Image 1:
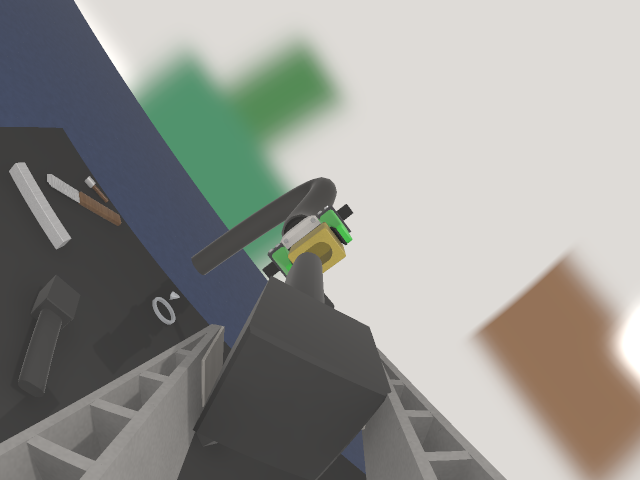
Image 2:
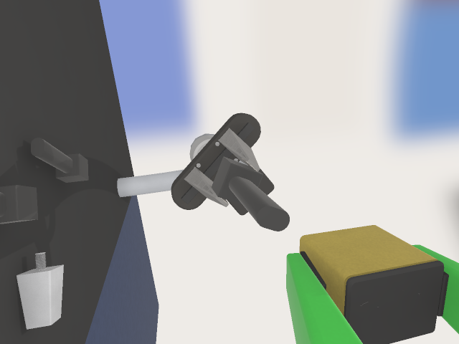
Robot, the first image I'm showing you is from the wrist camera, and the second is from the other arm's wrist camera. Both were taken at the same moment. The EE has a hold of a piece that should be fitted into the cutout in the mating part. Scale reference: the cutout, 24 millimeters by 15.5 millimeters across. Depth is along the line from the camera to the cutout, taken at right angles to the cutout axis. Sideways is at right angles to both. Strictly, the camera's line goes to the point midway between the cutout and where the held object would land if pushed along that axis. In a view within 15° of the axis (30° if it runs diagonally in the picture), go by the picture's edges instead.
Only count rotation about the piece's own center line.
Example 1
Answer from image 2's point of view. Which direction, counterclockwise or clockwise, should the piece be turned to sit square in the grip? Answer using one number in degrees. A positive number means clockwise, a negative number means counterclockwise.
20.8
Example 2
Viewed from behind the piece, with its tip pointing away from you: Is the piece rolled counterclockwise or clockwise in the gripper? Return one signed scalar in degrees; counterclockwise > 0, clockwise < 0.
-20.8
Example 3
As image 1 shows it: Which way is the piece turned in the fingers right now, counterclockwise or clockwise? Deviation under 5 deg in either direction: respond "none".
clockwise
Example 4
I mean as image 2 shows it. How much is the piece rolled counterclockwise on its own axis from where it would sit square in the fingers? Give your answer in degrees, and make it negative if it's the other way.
20.8
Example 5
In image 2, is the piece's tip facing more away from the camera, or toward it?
toward
